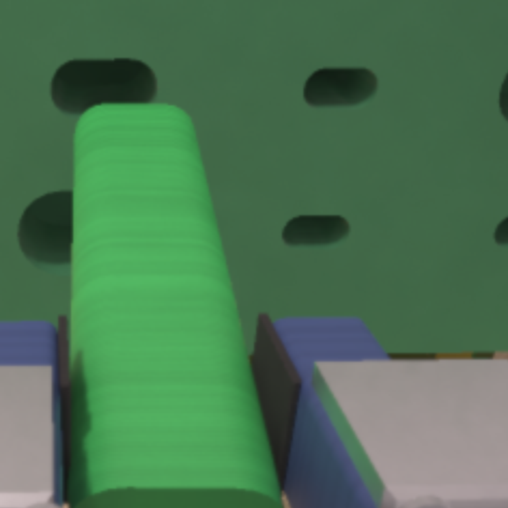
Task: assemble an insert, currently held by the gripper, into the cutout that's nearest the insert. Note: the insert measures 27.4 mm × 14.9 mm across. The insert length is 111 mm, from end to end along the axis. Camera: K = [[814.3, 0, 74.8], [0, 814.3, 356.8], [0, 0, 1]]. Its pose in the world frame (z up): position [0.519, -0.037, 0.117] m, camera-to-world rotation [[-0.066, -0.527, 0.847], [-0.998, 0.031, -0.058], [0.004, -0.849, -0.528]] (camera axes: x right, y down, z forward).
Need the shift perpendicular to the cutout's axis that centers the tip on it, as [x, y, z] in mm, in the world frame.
[0.2, 5.4, 3.3]
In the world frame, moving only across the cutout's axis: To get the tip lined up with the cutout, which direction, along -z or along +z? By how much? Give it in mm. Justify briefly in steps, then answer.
Move right ≈ -5.4 mm, along [-0.04, -1.00, 0.00]
Move down in the image ≈ -3.3 mm, along [0.00, 0.00, -1.00]
z: -5.4 × 0.0 + -3.3 × -1.0 = 3.3 mm
Final answer: +z, 3.3 mm
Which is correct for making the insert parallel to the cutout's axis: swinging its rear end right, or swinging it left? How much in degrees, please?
Right, 2°
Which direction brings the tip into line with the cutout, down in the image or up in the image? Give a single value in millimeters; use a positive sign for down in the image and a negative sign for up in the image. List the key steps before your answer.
Tip at (134, 135), cutout at (104, 89)
Gap along the axis ≈ 29.1 mm
Pushed straight in, it lands at (124, 102)
Its miss has a component of 13.0 px down in the image
Scale that way ≈ 3.94 px/mm
Offset = 13.0 / 3.94 = 3.3 mm
Final answer: -3.3
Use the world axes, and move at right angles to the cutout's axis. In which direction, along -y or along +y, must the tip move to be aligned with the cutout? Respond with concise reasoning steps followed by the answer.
Move right ≈ -5.4 mm, along [-0.04, -1.00, 0.00]
Move down in the image ≈ -3.3 mm, along [0.00, 0.00, -1.00]
y: -5.4 × -1.0 + -3.3 × 0.0 = 5.4 mm
Final answer: +y
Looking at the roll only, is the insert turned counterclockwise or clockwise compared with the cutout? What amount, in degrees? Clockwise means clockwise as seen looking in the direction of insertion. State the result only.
0°
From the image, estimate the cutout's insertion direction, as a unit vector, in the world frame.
[1.00, -0.04, 0.00]
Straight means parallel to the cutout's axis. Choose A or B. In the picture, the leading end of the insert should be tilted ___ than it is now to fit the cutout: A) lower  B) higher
A
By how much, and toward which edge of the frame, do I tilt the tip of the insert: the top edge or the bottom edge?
9° toward the bottom edge
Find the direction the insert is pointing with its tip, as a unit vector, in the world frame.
[0.99, -0.07, 0.15]
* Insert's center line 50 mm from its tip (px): (147, 256)
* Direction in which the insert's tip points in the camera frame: [0.01, -0.65, 0.76]
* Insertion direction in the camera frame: [-0.03, -0.53, 0.85]
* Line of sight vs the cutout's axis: 14°
